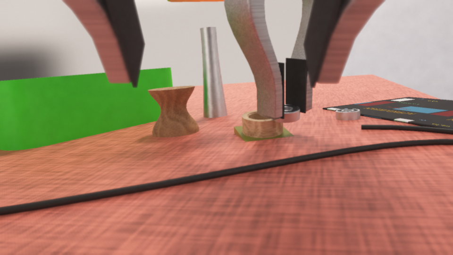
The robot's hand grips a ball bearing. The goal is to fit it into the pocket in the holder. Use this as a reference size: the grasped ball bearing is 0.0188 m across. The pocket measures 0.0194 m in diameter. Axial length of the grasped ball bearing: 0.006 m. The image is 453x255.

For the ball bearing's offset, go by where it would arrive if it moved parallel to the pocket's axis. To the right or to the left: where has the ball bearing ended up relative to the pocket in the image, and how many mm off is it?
To the right, 15.7 mm

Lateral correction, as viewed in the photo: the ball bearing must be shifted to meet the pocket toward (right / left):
Left

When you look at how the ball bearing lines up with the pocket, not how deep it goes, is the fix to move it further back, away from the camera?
Yes

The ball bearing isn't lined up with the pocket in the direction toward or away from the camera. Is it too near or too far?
Too near

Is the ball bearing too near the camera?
Yes
